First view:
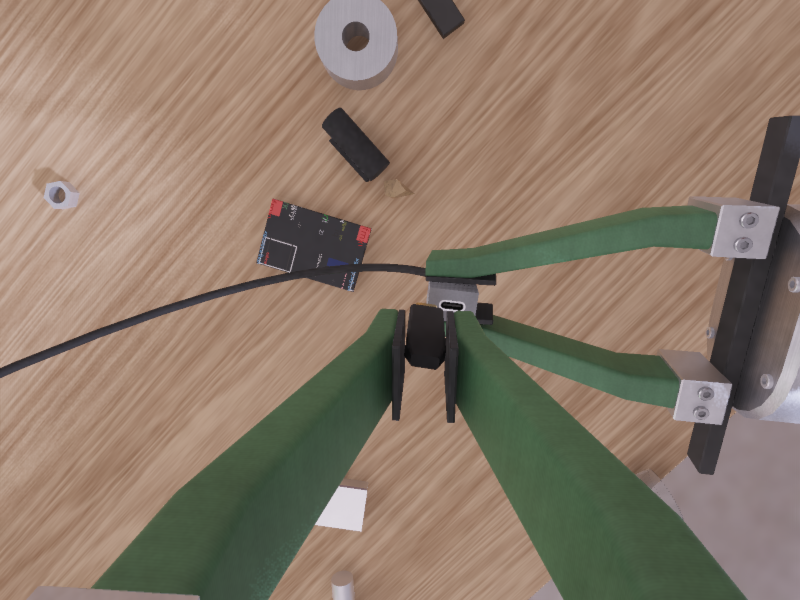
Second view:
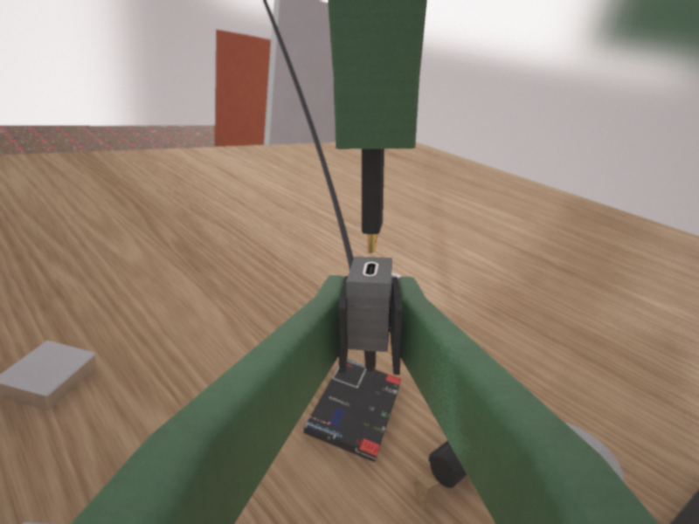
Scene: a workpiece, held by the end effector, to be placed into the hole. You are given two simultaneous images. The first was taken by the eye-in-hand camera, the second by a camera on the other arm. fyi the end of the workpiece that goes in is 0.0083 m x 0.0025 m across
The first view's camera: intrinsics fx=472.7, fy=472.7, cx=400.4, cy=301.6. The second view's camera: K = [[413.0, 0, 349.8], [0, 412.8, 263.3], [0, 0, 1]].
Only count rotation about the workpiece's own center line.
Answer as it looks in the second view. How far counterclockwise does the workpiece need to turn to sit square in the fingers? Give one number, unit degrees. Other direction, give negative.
7.5
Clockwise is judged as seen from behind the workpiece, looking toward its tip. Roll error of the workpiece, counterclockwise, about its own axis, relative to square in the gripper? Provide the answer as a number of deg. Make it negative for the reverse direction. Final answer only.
-7.5
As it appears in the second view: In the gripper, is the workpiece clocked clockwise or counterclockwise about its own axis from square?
clockwise
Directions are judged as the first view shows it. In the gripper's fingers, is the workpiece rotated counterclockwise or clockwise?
clockwise
